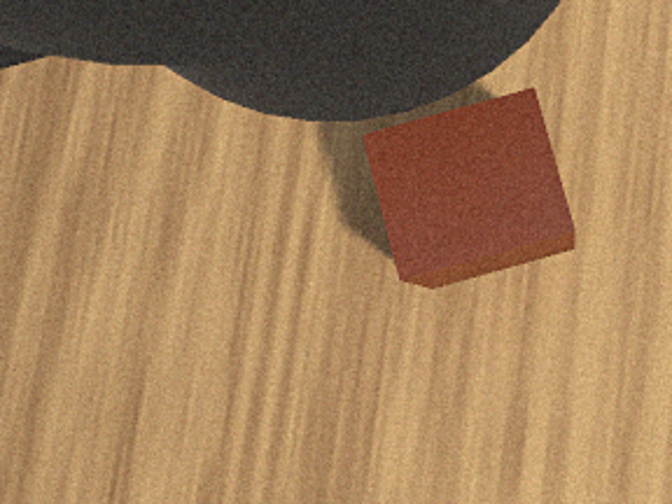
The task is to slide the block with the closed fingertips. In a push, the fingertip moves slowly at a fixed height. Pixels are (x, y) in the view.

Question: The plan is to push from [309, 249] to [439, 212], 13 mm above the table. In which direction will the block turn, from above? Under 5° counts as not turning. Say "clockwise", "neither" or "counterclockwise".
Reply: neither
